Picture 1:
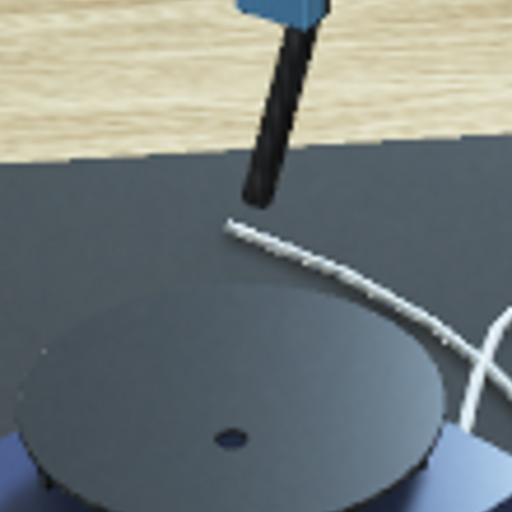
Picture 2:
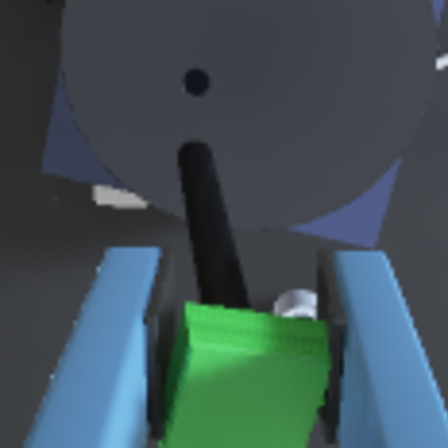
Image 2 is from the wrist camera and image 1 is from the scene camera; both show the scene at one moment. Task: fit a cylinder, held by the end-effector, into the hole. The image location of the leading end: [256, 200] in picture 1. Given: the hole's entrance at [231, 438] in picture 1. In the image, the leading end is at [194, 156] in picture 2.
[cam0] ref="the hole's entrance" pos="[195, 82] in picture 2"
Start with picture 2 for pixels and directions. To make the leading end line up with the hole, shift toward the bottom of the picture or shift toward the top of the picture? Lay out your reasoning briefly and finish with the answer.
Leading end at [194, 156], hole at [195, 82]
Gap along the axis ≈ 65.0 mm
Pushed straight in, it lands at [210, 103]
Its miss has a component of 21.1 px toward the bottom of the picture
Scale that way ≈ 3.61 px/mm
Offset = 21.1 / 3.61 = 5.8 mm
Answer: Up
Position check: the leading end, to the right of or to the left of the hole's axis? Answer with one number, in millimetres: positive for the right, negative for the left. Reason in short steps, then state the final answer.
Leading end at [194, 156], hole at [195, 82]
Gap along the axis ≈ 65.0 mm
Pushed straight in, it lands at [210, 103]
Its miss has a component of 14.3 px to the right
Scale that way ≈ 3.66 px/mm
Offset = 14.3 / 3.66 = 3.9 mm
Answer: +3.9
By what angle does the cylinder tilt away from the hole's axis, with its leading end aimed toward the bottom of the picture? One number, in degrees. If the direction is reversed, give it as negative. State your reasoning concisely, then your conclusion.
Leading end at [194, 156]
50 mm back along its center line: [222, 293]
If it were straight, that would be at [172, 233]
The difference has a component of 63.4 px toward the bottom of the picture
At about 6.39 px/mm, that's 63.4 / 6.39 = 9.9 mm
Its back end leans asin(9.9 / 50) = 11° that way, so its leading end points toward the top of the picture
Answer: -11
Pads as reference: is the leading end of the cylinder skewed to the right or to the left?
Left
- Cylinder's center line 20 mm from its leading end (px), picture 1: [277, 122]
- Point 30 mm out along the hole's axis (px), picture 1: [228, 332]
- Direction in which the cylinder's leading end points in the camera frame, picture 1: [-0.23, 0.85, 0.48]
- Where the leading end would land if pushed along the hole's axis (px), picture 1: [261, 437]
